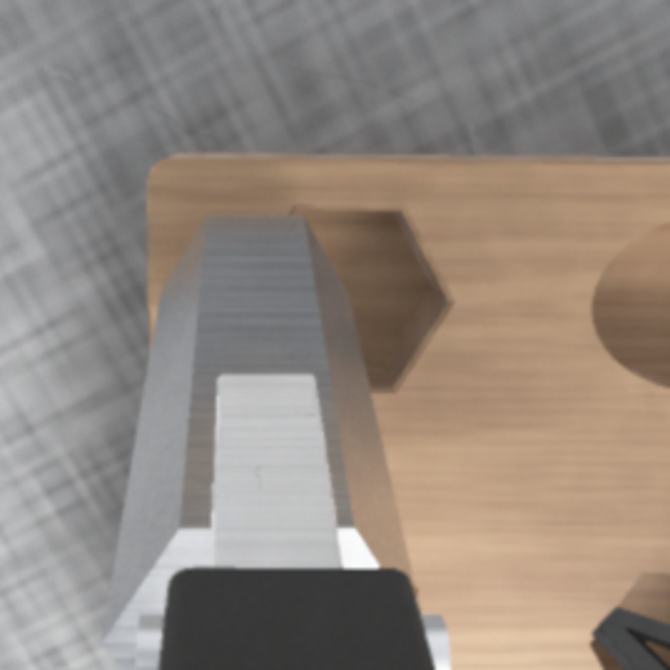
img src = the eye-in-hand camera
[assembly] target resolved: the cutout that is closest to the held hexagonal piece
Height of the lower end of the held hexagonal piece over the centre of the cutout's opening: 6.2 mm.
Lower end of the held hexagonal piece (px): (254, 293)
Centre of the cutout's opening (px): (346, 301)
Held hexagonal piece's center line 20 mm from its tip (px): (255, 339)
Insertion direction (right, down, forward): [0.01, -0.25, 0.97]
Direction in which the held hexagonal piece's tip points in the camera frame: [0.00, -0.49, 0.87]
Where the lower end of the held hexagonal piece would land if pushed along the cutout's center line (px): (253, 288)
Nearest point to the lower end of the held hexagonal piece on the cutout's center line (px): (349, 306)

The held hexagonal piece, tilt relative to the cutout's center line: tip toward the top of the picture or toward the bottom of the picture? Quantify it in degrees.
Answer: Up, 15 degrees

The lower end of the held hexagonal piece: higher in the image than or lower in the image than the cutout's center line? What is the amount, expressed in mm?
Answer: Higher, 2 mm

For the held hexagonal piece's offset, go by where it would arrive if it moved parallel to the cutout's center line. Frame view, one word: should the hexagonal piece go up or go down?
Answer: down

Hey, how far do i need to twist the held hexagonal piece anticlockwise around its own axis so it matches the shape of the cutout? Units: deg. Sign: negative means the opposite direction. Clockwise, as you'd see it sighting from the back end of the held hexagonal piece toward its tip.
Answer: 0
